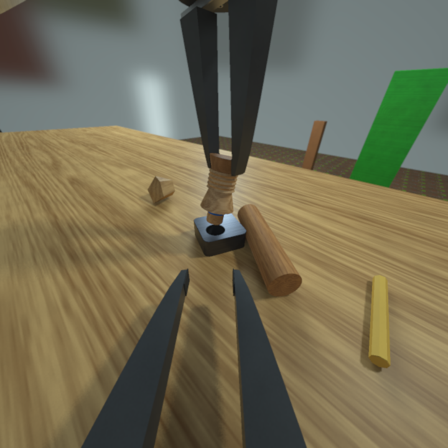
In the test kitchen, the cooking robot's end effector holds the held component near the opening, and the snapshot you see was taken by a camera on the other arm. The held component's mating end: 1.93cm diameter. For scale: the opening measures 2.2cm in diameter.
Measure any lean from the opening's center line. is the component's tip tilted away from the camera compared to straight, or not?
no
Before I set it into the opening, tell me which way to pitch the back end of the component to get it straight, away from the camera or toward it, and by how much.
Toward the camera by 7.1°
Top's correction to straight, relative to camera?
7.1° toward the camera.
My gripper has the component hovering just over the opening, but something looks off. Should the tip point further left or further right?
Further right.
